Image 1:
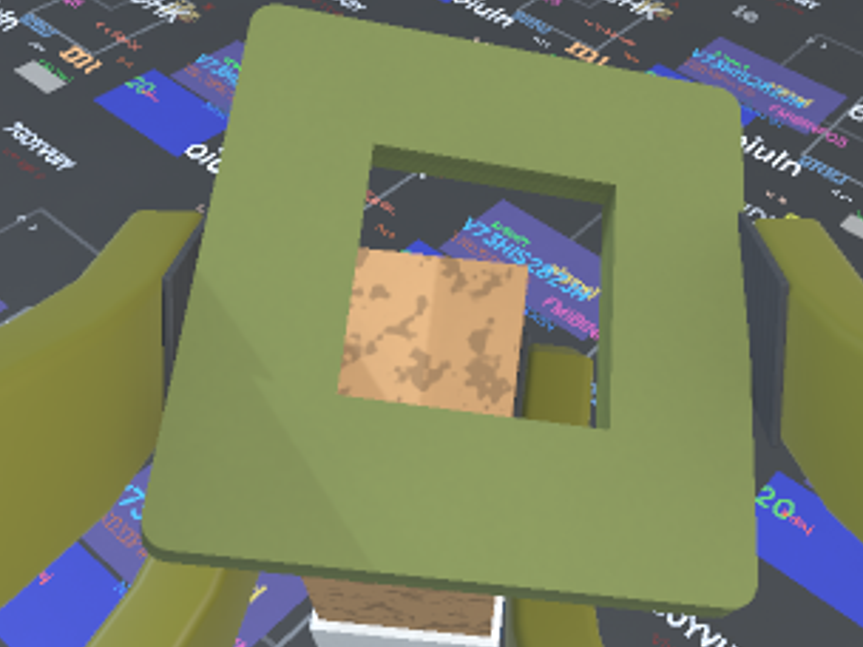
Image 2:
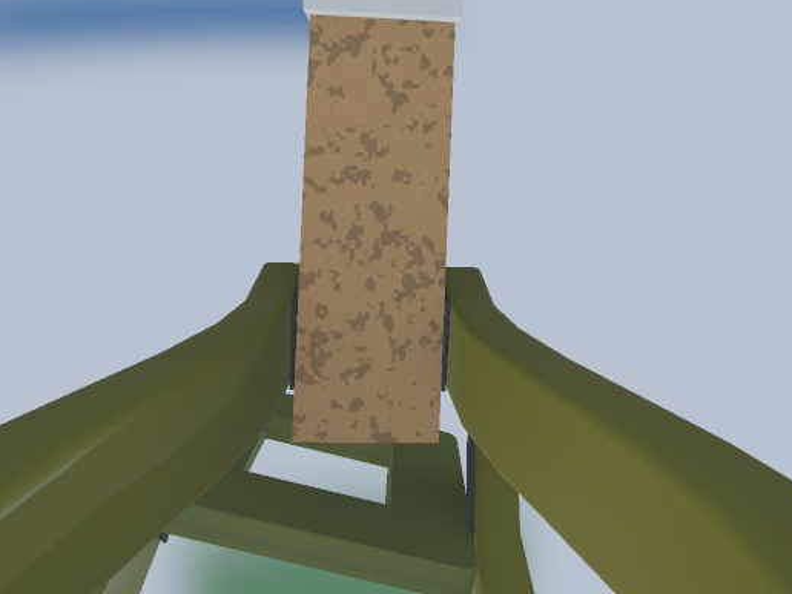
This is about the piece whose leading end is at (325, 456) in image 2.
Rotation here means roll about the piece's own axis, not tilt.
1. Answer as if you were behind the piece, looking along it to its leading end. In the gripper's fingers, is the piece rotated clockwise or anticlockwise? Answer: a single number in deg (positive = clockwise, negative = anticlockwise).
+3
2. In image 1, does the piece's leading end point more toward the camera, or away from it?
away
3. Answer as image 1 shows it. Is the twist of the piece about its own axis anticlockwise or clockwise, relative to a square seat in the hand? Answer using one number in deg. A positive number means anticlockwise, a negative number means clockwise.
-3
